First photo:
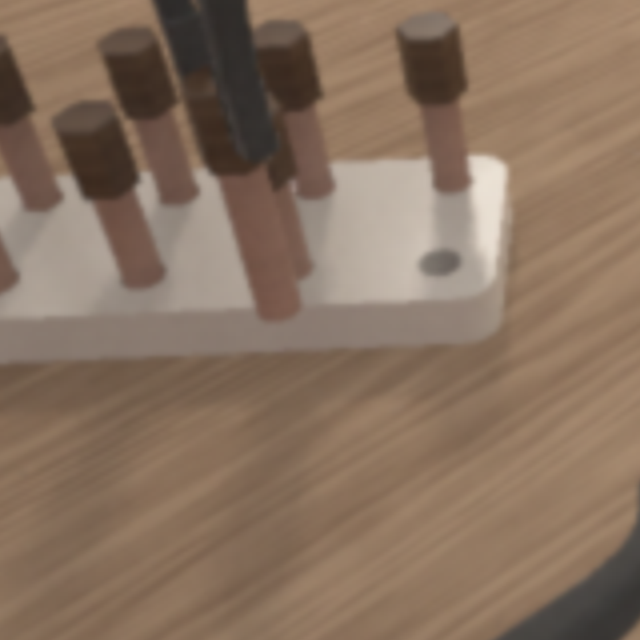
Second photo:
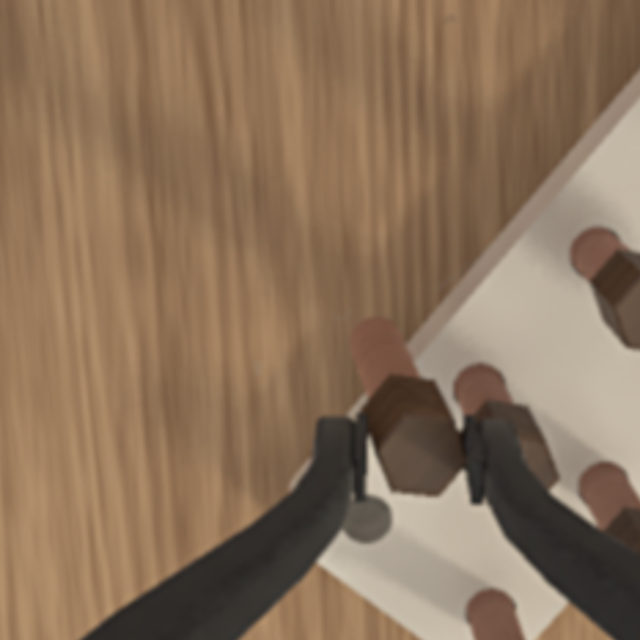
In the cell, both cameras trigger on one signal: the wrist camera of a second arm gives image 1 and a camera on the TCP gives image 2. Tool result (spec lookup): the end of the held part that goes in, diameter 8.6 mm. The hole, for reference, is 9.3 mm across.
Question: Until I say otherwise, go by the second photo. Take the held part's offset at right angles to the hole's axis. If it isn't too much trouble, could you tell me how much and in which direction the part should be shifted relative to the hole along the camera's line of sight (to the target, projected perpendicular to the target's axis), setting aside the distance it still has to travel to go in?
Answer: 34 mm away from the camera

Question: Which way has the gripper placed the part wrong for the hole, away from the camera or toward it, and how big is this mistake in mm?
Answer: Toward the camera, 34 mm.

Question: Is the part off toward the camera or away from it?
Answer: toward

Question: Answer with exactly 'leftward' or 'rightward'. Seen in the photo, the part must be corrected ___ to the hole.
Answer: leftward

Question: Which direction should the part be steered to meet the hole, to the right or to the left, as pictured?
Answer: It should be steered to the left.

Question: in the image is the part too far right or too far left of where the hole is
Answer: too far right

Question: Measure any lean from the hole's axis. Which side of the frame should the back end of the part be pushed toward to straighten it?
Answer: Left

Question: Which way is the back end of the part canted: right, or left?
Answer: It's canted right.

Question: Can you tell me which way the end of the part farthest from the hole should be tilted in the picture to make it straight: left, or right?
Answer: Left

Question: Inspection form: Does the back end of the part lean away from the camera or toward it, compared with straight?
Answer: The back end leans 2° away from the camera.

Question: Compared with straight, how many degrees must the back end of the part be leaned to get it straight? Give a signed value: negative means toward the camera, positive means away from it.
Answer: -2°
